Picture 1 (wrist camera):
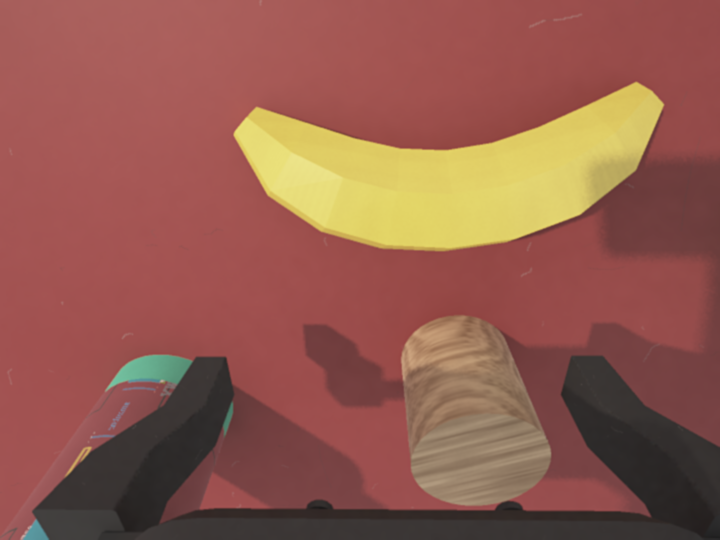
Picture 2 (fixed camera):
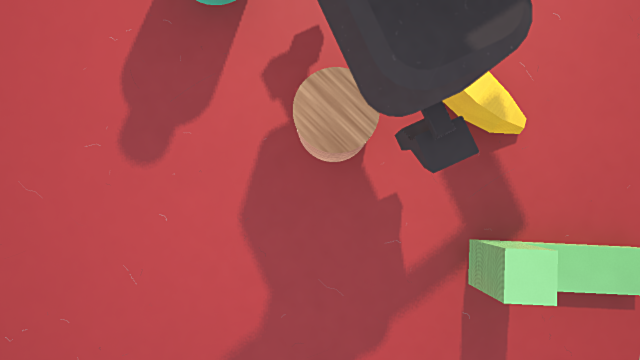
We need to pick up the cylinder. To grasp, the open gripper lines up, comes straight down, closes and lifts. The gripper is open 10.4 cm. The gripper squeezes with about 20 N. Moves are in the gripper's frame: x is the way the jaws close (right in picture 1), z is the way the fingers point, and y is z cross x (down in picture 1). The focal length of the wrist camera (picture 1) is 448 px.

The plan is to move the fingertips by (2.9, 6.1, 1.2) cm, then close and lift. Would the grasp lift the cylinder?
No
